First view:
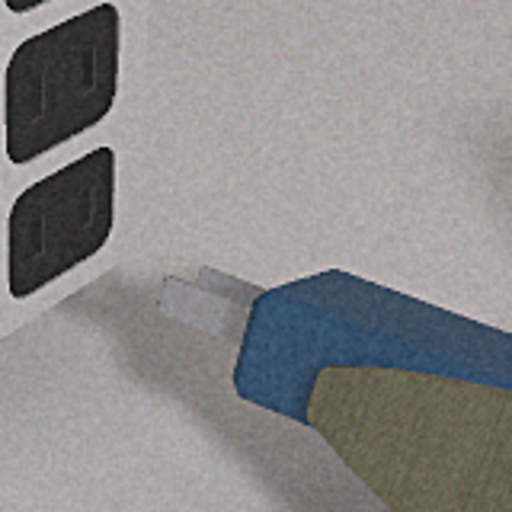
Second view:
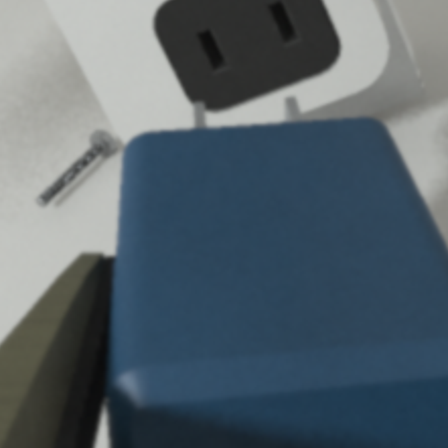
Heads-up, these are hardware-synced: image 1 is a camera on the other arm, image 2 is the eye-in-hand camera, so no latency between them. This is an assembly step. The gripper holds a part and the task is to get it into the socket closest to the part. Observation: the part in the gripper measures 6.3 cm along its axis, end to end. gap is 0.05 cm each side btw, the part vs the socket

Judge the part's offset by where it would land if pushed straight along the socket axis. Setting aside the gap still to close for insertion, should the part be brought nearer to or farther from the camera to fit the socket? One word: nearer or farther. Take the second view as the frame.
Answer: nearer
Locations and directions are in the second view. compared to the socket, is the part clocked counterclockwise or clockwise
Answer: clockwise
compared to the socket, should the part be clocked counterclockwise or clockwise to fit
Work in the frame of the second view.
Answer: counterclockwise
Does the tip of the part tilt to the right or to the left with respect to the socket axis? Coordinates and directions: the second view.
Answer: left
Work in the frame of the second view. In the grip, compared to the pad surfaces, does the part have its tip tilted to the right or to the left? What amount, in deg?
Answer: 6.9° left
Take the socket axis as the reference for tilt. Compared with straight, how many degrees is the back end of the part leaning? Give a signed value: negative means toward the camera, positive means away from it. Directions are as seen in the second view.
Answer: -3.2°
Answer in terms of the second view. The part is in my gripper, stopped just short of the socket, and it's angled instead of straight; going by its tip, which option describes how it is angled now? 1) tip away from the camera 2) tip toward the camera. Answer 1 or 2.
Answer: 1
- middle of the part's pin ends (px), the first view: (180, 287)
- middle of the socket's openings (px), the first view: (63, 222)
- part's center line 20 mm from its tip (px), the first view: (285, 329)
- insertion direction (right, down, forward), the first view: [-0.79, -0.42, 0.45]
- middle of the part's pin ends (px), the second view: (244, 119)
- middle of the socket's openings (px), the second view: (247, 37)
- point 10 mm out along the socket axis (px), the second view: (245, 62)
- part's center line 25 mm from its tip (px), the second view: (263, 212)
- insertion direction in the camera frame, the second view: [0.00, -0.34, 0.94]
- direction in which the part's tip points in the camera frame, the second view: [-0.12, -0.29, 0.95]
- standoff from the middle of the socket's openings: 26.0 mm
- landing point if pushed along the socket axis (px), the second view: (250, 43)
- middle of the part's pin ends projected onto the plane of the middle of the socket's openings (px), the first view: (63, 229)
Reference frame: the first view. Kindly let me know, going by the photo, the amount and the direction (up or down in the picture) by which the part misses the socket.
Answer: Down, 1.0 mm
